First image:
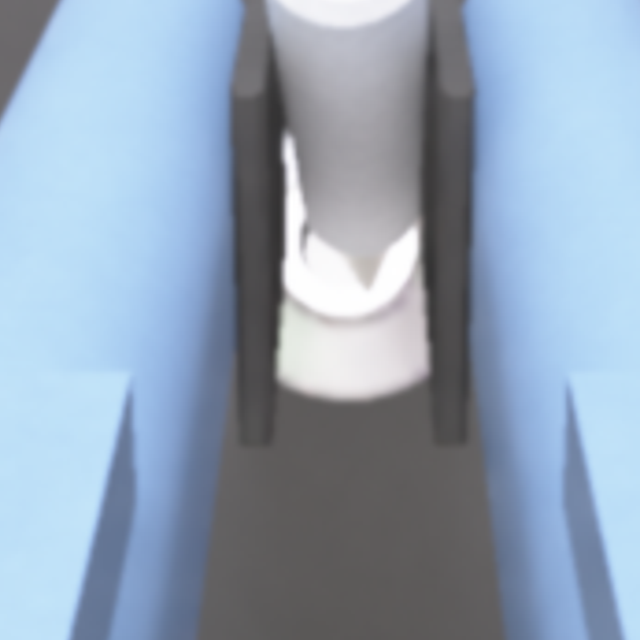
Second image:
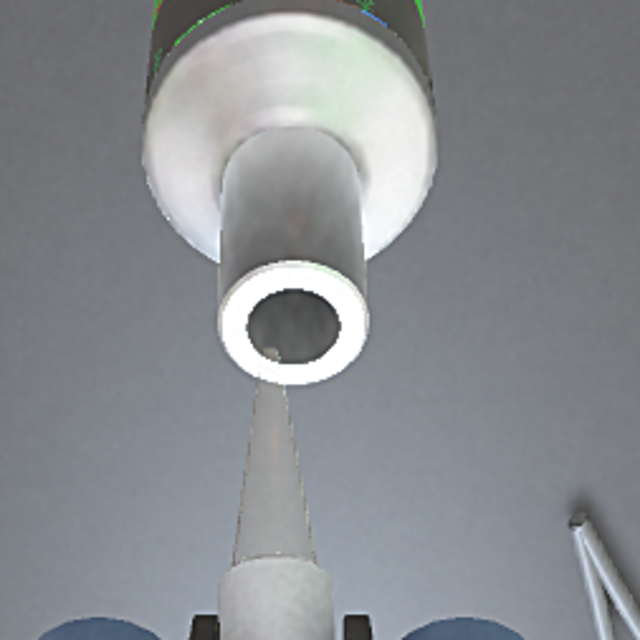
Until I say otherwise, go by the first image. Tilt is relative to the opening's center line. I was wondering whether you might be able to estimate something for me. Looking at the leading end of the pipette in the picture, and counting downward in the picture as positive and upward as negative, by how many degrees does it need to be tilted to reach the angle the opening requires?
-15°
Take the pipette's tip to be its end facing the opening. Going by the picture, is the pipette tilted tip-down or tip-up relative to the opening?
tip-down
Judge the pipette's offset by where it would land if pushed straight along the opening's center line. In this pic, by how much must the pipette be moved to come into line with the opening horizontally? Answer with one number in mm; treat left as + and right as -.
+2.0 mm
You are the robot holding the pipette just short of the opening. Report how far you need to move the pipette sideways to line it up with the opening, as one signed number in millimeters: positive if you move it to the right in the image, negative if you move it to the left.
-2.0 mm
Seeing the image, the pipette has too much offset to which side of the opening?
The right
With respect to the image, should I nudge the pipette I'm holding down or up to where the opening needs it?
up
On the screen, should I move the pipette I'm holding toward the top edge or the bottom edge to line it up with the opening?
top
